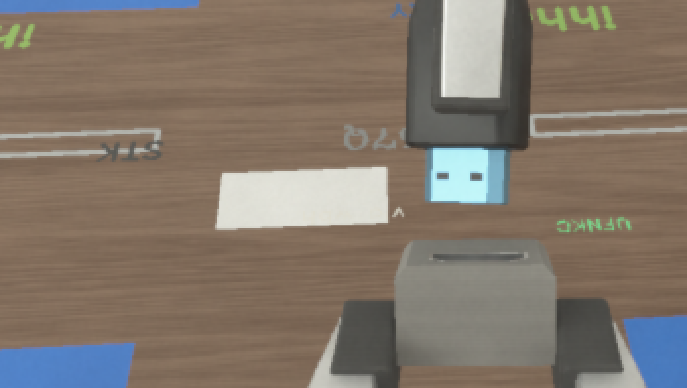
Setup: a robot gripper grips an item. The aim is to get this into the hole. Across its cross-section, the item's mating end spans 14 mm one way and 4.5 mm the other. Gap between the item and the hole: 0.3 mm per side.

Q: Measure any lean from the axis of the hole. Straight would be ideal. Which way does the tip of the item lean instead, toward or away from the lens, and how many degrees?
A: Toward the lens, 10°

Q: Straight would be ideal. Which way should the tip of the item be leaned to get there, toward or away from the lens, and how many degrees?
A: Away from the lens, 10°

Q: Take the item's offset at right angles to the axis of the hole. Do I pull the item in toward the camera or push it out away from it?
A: Pull it in toward the camera, 6 mm.

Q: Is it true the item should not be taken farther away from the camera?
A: Yes

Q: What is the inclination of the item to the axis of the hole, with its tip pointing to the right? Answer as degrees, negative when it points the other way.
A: -3

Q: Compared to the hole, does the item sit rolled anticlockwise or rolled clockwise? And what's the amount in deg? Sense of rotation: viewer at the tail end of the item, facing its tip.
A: clockwise, 23 degrees

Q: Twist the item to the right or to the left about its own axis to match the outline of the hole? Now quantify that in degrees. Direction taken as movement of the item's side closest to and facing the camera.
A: right, 23 degrees

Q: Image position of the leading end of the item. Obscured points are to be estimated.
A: (464, 203)

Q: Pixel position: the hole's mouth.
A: (478, 257)

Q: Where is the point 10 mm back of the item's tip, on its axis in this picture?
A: (466, 142)

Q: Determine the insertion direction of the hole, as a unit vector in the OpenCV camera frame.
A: [0.02, 0.97, 0.23]

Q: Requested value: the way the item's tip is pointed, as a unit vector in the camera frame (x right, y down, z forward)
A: [-0.04, 1.00, 0.07]

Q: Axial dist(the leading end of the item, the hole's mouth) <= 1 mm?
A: no

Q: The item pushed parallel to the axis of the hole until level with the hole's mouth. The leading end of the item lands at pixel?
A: (464, 249)

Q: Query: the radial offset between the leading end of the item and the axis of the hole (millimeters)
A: 7 mm
